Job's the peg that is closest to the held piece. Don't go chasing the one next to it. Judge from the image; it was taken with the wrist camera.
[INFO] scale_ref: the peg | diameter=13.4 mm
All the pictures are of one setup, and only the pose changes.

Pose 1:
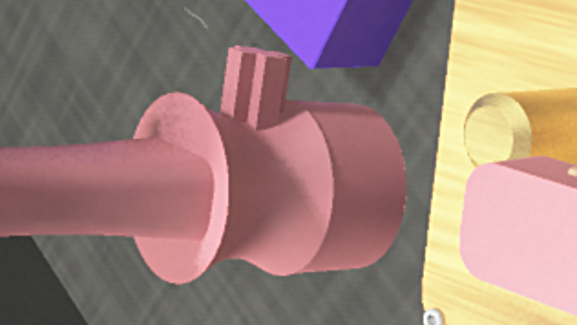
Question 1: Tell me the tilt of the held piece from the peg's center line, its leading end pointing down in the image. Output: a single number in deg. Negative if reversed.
+6
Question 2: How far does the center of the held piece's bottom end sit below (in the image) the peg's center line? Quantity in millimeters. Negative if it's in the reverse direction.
+4.3
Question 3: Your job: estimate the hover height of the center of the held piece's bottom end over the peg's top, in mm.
27.8 mm

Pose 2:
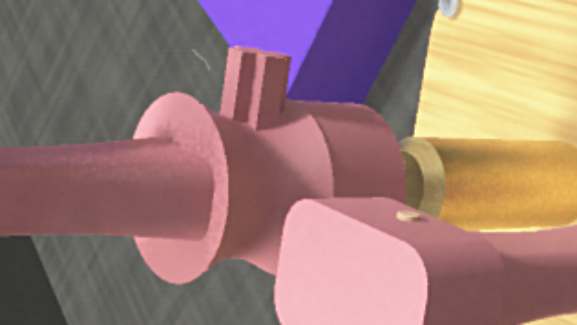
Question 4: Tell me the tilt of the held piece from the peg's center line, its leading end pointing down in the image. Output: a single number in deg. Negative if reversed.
0
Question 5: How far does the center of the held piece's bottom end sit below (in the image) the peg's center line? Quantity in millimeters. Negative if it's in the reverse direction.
0.0
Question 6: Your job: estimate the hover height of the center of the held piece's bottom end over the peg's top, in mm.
7.6 mm

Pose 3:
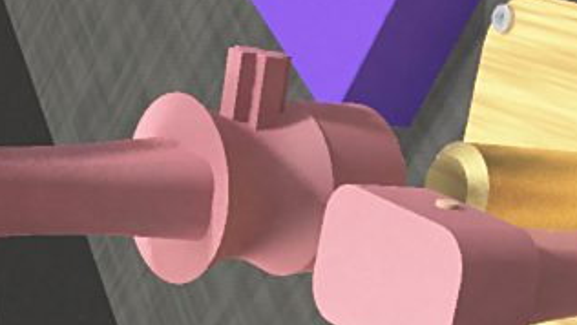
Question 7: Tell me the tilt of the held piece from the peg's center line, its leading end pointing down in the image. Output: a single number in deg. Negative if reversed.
-3
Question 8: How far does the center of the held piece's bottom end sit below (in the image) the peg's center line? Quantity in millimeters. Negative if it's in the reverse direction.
+0.2
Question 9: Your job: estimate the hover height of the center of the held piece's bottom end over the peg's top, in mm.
12.1 mm

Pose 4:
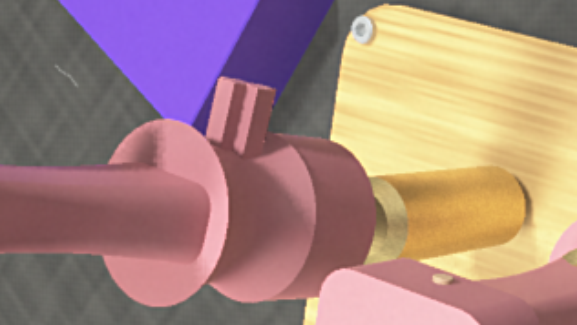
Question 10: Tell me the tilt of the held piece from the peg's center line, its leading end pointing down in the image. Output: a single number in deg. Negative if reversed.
+7
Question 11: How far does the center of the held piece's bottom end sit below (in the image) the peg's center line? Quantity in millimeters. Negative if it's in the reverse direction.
-1.7
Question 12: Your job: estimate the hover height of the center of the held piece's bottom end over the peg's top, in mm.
9.6 mm

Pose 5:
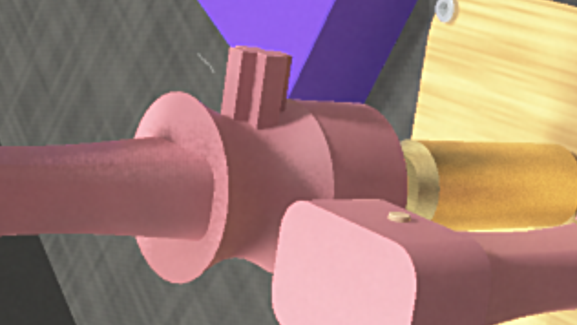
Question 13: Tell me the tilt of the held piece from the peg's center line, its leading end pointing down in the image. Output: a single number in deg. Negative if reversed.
0
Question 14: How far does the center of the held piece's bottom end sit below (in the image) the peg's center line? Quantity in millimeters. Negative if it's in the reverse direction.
-0.3
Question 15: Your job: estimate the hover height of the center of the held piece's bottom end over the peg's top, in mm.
10.5 mm

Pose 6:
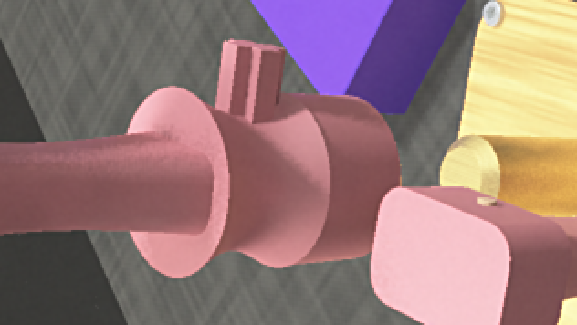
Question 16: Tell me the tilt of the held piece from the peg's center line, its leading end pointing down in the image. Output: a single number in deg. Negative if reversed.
-1
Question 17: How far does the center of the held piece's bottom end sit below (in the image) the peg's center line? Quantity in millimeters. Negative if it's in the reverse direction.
-0.2
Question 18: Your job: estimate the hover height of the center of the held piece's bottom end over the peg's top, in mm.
25.7 mm

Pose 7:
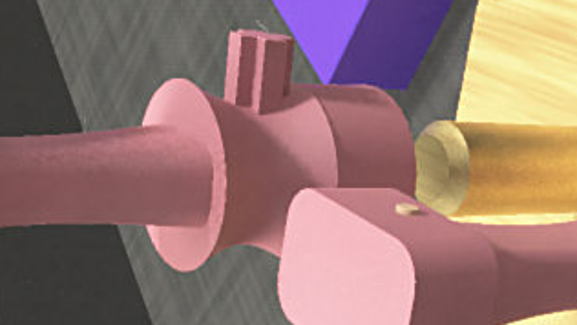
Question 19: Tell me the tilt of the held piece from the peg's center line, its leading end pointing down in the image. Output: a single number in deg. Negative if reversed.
-2
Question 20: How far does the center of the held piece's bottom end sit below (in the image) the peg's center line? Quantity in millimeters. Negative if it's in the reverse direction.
+0.1
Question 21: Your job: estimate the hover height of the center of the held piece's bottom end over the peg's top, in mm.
10.4 mm

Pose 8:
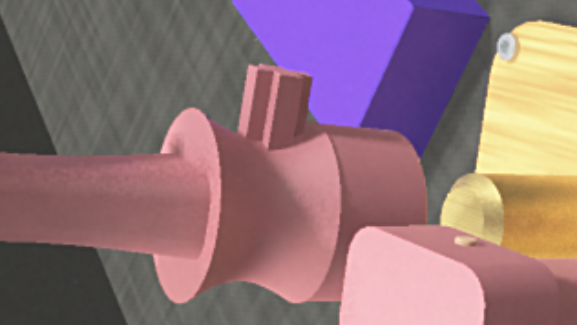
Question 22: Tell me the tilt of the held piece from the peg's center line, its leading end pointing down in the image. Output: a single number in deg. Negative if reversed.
+3
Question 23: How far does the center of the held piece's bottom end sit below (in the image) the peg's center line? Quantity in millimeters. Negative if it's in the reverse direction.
-0.7
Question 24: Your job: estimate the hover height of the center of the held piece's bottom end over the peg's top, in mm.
16.7 mm
